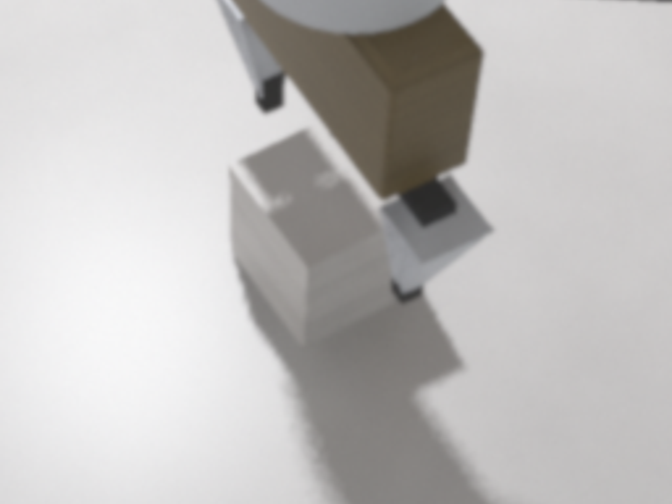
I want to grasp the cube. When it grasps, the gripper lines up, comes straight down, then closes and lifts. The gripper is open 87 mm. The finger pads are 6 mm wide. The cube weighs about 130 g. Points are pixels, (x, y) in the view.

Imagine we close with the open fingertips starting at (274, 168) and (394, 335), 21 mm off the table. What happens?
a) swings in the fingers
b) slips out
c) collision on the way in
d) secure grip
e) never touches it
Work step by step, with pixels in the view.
Way in: clear.
The fingers overlap it by 32 mm from their tips.
Width at the pads: 52 mm
Once gripped, the pads press on it head-on.
Weight: about 130 g
Center of mass: (327, 228), 2 mm horizontally from the middle of where it's gripped
The pads can hold that.
Answer: d
